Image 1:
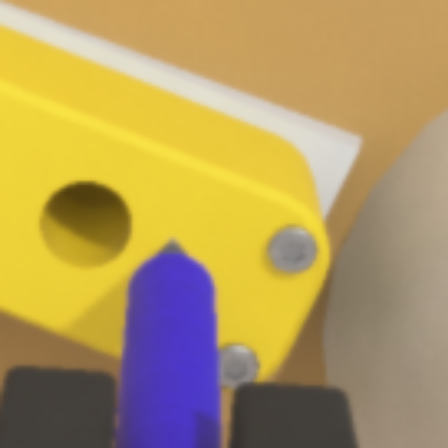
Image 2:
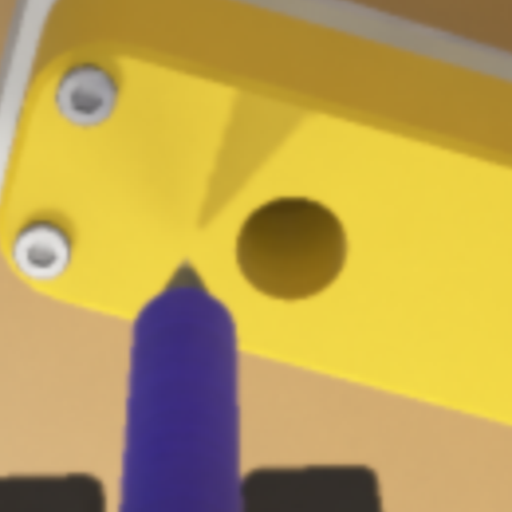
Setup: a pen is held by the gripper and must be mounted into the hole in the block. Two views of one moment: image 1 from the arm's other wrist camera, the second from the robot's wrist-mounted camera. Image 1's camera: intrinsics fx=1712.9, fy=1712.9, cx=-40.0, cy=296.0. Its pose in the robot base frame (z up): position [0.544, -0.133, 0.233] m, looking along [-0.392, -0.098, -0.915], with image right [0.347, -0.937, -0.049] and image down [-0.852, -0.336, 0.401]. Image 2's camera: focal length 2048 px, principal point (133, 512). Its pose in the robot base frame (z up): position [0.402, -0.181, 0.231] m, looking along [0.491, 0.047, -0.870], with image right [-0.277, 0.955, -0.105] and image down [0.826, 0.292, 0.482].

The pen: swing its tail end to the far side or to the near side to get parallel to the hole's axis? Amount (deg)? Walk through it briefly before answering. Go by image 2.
Leading end at (186, 262)
30 mm back along its center line: (182, 402)
If it were straight, that would be at (182, 402)
The difference has a component of 0.0 px to the near side
At about 10.46 px/mm, that's 0.0 / 10.46 = 0.0 mm
Its tail end leans asin(0.0 / 30) = 0° that way
So: 0 deg
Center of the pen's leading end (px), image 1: (172, 241)
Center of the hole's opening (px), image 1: (85, 225)
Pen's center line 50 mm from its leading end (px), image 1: (168, 429)
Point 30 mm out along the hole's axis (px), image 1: (70, 321)
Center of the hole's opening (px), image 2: (291, 249)
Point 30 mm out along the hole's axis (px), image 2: (303, 385)
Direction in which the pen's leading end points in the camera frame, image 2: [0.03, -0.50, 0.86]
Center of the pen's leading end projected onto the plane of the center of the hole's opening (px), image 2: (186, 250)
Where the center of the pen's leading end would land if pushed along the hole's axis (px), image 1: (172, 232)
